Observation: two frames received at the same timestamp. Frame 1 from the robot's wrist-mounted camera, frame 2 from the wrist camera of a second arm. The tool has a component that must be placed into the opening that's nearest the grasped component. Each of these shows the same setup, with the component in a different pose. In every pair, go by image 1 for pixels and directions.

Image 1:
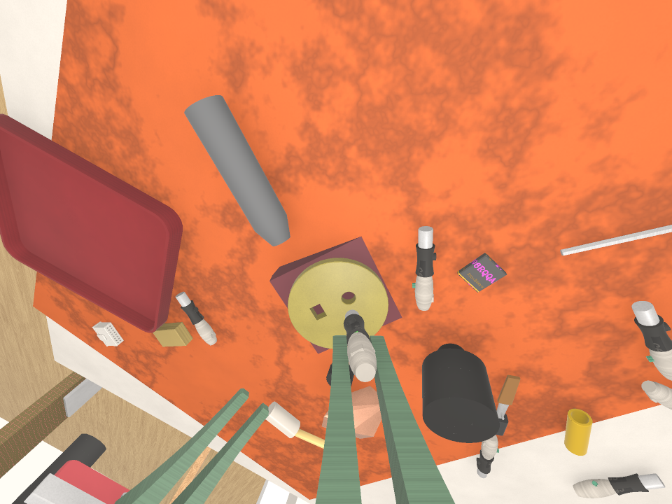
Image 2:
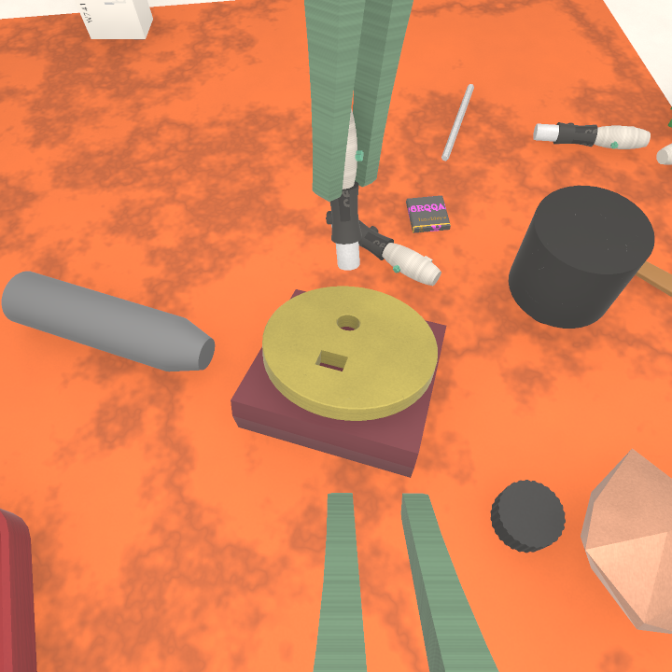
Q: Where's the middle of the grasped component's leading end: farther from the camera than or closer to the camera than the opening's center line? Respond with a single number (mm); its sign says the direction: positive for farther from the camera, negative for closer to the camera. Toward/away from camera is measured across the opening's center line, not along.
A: -3.0
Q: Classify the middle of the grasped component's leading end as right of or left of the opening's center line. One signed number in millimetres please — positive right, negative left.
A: 0.8
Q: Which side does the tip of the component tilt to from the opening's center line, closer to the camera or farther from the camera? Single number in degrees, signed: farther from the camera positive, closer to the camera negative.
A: 12
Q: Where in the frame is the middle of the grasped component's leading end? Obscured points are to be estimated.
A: (352, 316)

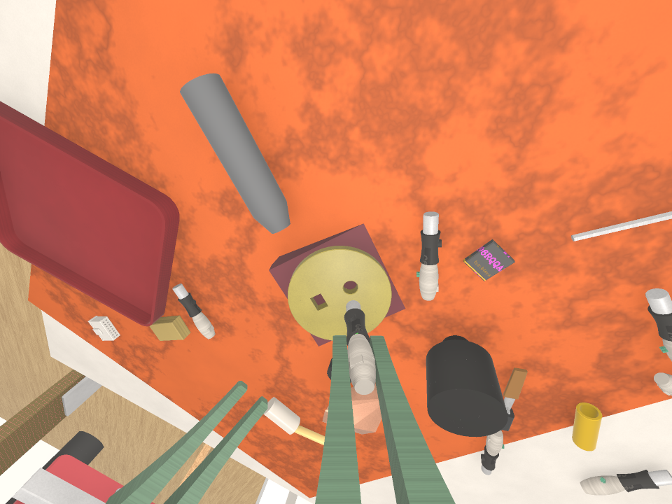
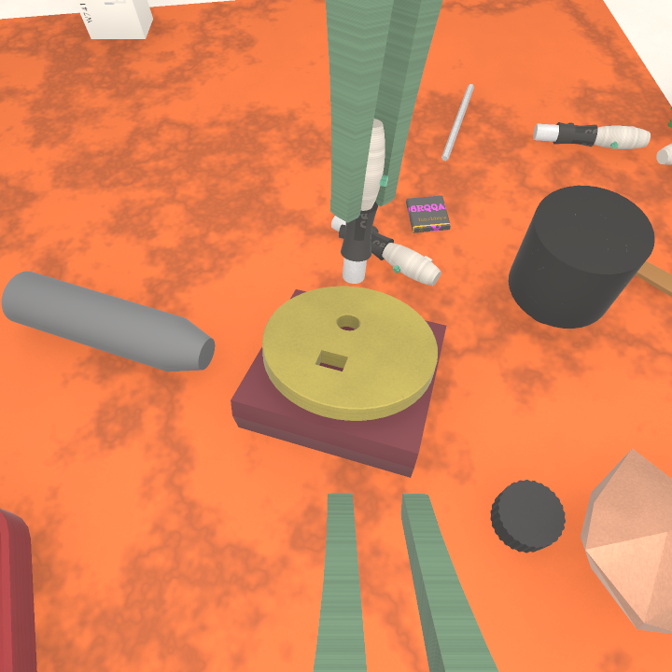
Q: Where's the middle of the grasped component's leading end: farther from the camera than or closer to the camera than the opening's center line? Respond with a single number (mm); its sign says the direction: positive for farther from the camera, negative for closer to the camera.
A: 0.0
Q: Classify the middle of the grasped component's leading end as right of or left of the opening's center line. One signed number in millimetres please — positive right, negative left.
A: 0.0
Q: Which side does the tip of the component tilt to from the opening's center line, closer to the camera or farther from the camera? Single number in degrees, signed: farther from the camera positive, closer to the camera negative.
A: 0
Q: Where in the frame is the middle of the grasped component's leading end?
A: (353, 306)

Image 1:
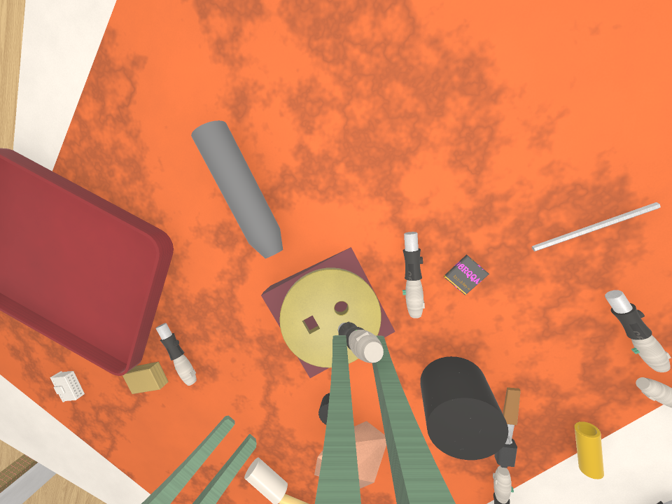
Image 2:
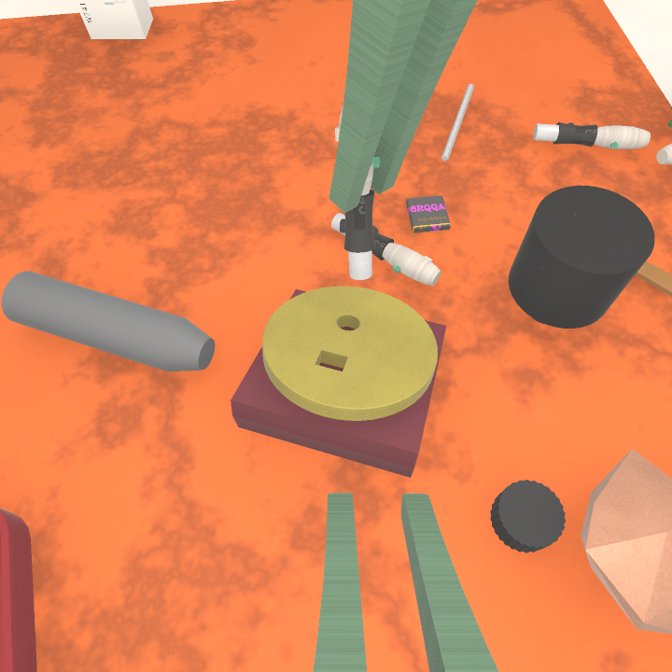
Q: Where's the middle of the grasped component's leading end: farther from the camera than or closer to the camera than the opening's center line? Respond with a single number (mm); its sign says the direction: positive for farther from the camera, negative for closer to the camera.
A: 3.7
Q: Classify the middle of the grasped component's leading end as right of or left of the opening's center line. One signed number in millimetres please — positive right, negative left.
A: -2.2
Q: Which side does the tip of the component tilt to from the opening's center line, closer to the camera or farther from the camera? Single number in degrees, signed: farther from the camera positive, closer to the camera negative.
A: 12
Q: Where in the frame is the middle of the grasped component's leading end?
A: (344, 329)

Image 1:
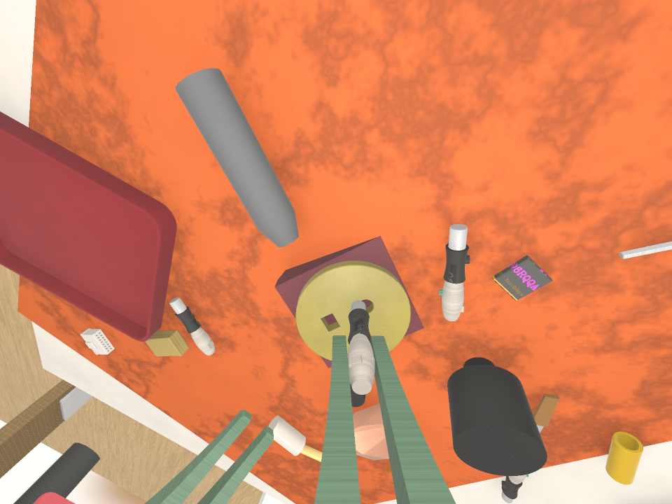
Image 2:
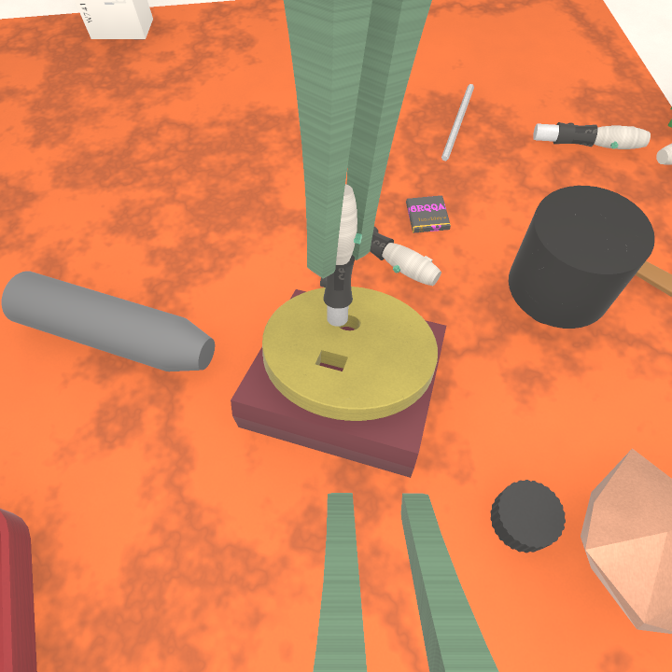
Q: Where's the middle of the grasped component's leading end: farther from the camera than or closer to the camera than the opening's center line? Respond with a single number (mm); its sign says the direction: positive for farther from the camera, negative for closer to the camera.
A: -3.0
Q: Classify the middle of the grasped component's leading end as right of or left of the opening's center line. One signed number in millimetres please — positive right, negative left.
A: -4.0
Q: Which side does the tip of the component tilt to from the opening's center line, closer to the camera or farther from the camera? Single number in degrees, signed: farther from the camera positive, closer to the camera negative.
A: 1
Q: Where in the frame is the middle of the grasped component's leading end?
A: (358, 306)
